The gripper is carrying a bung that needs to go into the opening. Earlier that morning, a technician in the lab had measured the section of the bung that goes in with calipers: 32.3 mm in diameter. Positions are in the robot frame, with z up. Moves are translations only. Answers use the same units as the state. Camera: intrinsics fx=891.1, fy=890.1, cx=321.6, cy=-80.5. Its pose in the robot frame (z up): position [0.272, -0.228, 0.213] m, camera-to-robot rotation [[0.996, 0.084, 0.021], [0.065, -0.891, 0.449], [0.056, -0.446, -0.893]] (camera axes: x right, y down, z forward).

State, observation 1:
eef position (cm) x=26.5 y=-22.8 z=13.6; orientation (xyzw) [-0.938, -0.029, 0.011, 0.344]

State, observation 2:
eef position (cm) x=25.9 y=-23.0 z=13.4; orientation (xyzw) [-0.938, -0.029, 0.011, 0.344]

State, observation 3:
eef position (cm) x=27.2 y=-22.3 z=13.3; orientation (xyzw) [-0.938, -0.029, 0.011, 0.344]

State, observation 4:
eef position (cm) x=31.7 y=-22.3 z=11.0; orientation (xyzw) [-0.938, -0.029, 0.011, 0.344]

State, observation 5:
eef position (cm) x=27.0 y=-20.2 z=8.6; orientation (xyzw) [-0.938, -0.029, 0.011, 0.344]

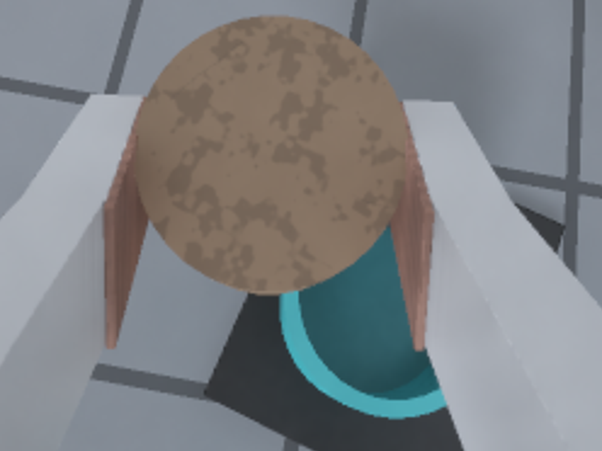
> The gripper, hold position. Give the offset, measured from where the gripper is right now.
x=0.0 y=0.0 z=0.0
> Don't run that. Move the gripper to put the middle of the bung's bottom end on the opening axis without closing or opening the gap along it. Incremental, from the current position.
x=2.3 y=-1.2 z=0.0
